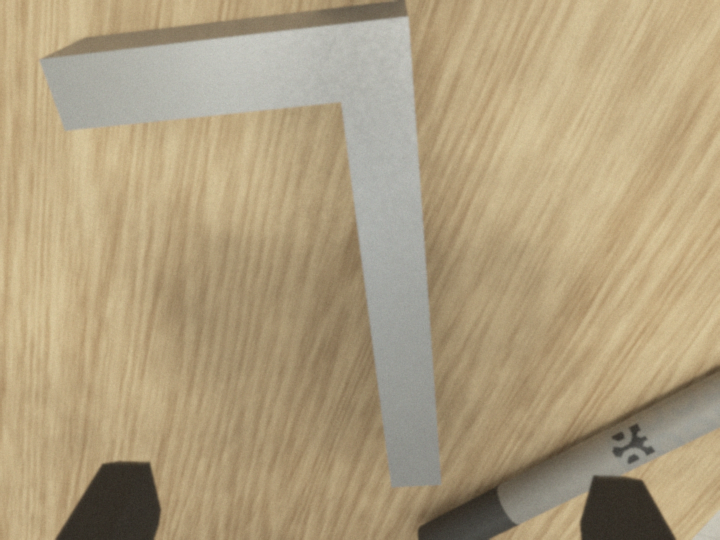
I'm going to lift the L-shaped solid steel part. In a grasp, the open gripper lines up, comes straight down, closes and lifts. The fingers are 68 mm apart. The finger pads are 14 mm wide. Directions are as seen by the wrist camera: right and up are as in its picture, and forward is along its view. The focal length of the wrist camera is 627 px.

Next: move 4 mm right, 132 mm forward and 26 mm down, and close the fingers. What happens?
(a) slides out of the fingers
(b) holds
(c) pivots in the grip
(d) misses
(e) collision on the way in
c
